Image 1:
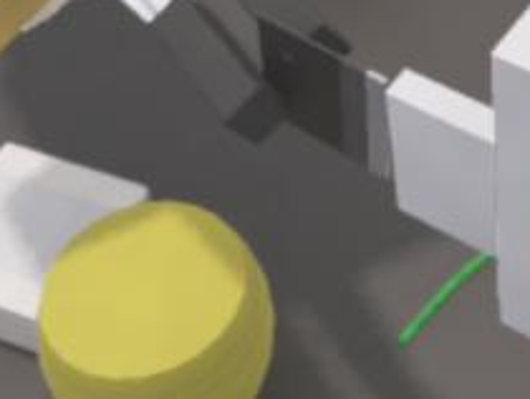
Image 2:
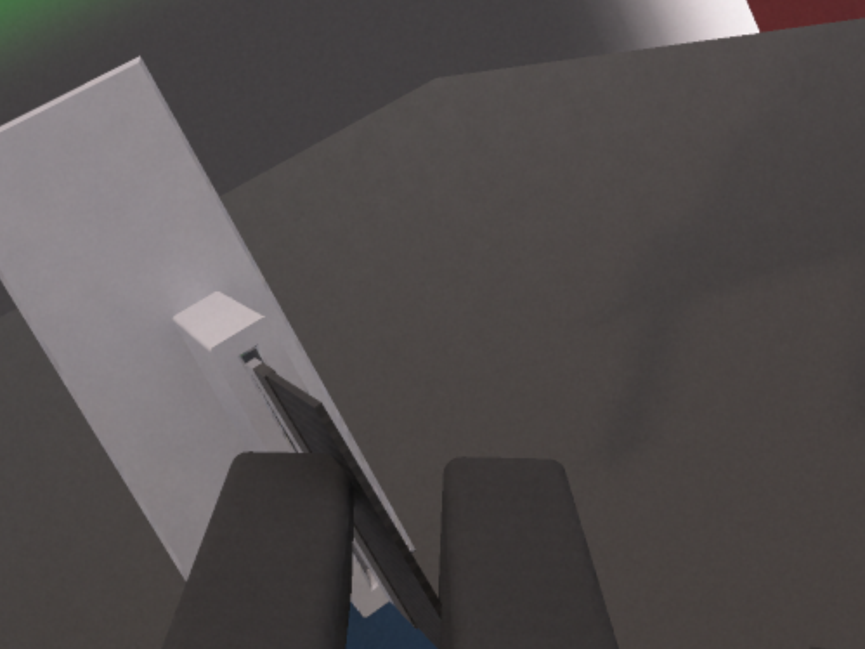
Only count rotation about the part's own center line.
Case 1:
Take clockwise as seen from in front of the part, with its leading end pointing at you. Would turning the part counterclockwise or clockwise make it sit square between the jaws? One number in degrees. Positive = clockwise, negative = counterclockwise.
-32.6
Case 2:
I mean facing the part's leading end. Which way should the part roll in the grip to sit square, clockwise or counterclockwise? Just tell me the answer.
counterclockwise
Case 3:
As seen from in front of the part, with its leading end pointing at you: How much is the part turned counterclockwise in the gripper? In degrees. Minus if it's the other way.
-32.6
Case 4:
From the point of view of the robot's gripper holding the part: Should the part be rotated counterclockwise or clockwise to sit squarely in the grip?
clockwise
